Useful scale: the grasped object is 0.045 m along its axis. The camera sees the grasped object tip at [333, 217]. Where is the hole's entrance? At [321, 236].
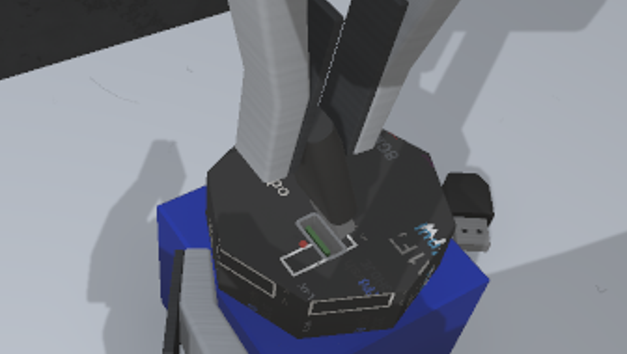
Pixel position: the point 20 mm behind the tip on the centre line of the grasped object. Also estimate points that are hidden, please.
[321, 176]
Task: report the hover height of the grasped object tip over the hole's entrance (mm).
10
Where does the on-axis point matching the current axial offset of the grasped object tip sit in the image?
[326, 210]
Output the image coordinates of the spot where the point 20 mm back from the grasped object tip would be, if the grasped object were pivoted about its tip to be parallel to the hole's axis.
[347, 160]
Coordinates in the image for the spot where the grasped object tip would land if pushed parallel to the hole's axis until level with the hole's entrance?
[327, 243]
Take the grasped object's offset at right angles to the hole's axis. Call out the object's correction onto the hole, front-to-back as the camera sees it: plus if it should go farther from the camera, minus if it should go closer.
+2 mm
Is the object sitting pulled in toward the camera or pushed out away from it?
Pulled in toward the camera, 2 mm.
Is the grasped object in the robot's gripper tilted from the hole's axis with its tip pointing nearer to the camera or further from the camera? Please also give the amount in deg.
15.2° further
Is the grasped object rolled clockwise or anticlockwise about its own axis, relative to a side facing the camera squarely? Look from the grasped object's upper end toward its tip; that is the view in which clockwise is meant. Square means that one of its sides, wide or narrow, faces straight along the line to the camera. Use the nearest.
anticlockwise
